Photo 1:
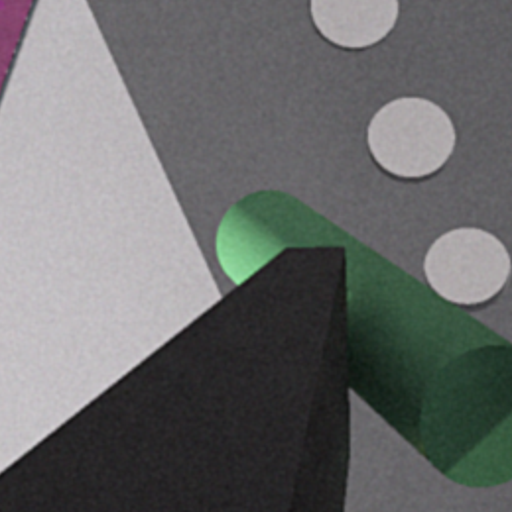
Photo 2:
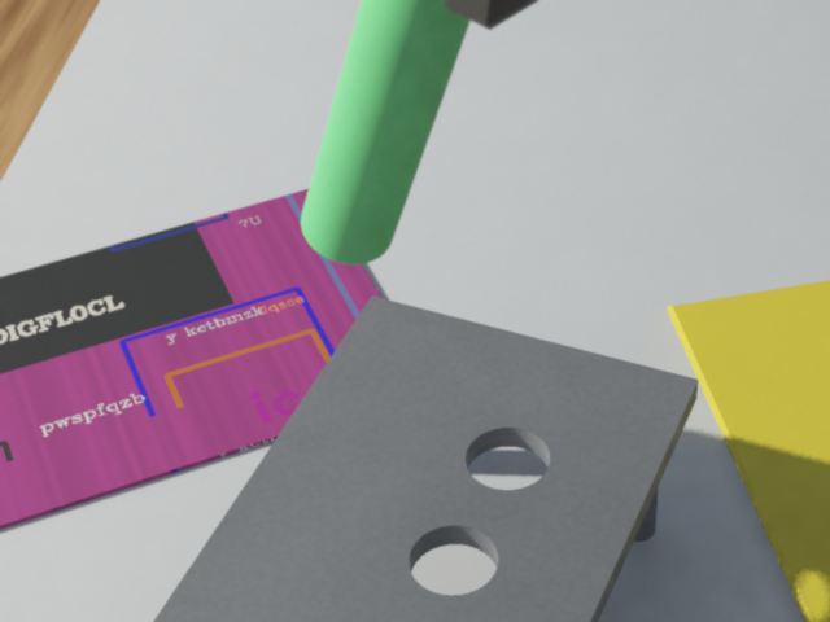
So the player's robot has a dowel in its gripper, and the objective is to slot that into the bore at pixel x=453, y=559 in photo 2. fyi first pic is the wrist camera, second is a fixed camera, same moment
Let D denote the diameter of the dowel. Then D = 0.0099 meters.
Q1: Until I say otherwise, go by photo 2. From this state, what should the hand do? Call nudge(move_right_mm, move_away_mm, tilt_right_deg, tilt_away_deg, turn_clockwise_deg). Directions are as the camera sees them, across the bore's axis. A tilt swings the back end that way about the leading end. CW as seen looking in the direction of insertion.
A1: nudge(8.7, -10.0, -15, 14, 0)
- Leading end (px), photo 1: [266, 240]
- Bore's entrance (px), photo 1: [410, 140]
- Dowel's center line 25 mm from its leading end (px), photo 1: [344, 301]
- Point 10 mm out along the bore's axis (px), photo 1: [409, 159]
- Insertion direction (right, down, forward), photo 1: [0.00, -0.14, 0.99]
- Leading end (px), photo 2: [347, 226]
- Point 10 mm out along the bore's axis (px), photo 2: [450, 503]
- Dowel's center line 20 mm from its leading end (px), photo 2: [386, 102]
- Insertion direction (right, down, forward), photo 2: [0.05, 0.74, 0.67]
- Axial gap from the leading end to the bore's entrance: 43.7 mm
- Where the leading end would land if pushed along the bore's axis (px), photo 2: [375, 501]
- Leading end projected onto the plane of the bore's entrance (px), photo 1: [299, 143]
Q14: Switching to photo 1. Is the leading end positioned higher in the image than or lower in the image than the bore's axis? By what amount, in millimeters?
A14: 0.3 mm lower
